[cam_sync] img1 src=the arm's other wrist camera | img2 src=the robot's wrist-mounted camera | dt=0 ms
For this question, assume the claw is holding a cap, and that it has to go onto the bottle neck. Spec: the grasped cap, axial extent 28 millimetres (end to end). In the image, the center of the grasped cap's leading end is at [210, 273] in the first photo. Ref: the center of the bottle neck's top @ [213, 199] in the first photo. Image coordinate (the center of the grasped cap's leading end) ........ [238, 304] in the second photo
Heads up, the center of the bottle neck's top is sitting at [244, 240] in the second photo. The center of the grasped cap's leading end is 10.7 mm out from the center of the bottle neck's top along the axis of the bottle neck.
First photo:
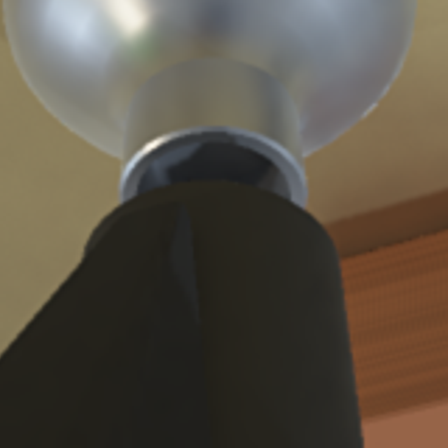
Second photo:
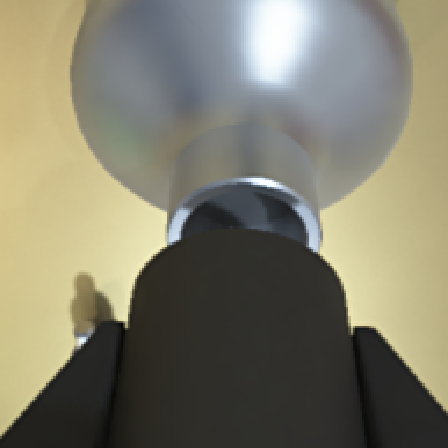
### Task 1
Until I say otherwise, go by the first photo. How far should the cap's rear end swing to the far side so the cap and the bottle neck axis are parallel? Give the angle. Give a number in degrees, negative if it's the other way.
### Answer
0

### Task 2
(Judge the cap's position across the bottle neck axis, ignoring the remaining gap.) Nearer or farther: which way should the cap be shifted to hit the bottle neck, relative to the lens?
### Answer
Farther

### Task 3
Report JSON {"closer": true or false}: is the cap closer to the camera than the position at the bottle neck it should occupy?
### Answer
{"closer": true}
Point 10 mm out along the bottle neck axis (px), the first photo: [214, 272]
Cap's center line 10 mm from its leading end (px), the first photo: [209, 360]
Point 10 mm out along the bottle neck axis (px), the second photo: [245, 299]
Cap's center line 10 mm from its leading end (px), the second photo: [237, 376]
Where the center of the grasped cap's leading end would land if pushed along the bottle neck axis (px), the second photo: [237, 241]
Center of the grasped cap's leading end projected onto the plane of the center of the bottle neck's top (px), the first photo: [209, 194]
